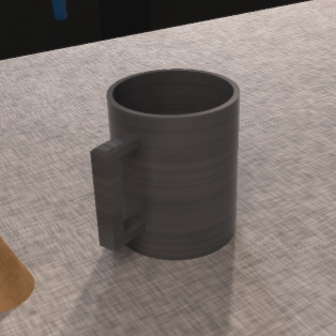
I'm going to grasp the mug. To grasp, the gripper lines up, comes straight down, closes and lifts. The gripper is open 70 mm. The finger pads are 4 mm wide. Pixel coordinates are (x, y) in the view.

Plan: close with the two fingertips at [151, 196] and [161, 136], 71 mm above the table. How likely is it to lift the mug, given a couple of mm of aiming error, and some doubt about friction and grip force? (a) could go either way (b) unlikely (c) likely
c
